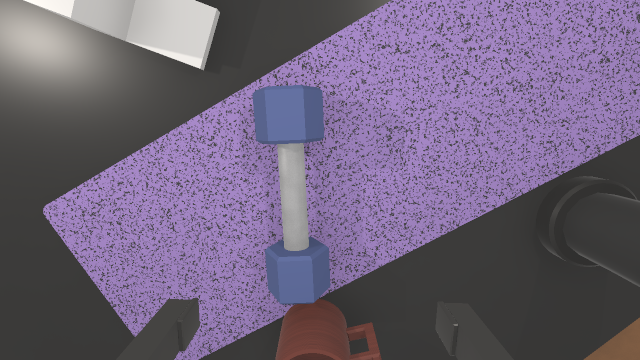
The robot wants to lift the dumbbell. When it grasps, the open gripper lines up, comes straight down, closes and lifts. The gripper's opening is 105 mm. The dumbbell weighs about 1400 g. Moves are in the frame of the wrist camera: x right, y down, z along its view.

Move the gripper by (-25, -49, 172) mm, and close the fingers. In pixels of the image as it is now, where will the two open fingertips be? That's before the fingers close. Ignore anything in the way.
(241, 189) and (346, 191)

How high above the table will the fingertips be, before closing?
8 mm

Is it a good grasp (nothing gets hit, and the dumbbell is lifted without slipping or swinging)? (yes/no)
yes
